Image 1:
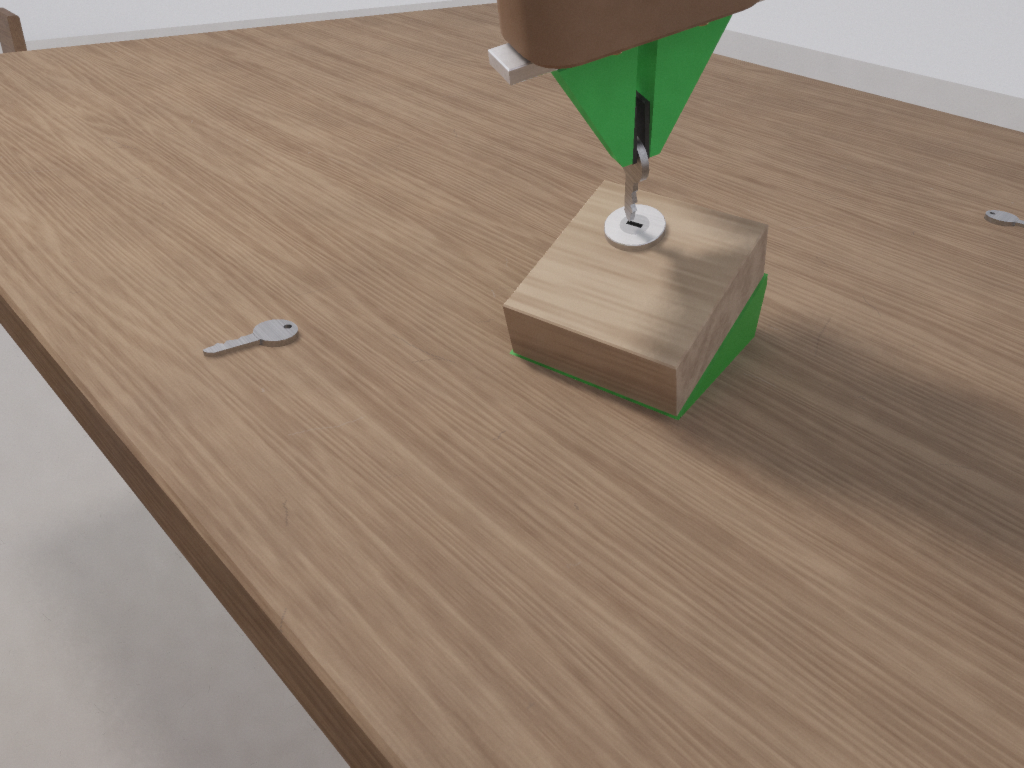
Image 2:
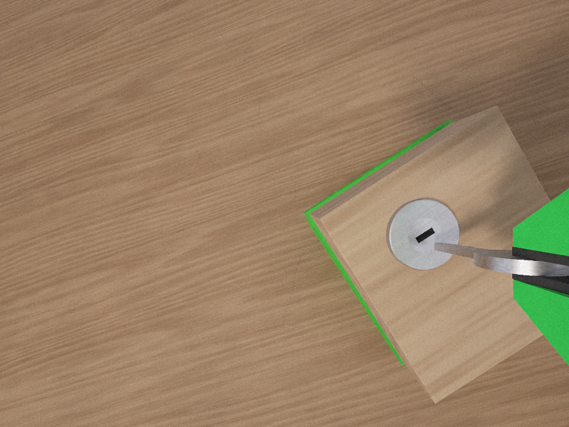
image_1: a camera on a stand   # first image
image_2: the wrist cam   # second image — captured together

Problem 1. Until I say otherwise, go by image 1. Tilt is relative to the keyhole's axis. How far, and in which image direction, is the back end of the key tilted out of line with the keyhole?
5° to the right

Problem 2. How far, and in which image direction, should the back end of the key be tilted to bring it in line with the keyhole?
5° to the left

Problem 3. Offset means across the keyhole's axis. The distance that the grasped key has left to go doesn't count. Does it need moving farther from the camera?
Yes.

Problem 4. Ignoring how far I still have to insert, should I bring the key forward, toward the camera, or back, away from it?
I should bring it back.

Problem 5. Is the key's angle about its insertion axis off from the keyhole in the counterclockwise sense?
No.

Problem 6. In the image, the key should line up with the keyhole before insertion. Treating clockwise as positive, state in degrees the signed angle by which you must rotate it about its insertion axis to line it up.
-33°

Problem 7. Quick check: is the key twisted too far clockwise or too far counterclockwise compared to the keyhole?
clockwise

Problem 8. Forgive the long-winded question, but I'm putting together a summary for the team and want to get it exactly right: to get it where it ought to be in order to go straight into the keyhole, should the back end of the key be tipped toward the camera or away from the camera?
Away

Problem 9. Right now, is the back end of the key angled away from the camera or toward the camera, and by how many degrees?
Toward the camera, 2 degrees

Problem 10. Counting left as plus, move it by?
-1.7 mm

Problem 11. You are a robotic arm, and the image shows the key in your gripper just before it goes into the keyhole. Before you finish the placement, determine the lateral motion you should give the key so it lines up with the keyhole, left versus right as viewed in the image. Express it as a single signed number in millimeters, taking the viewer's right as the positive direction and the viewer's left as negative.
+1.7 mm
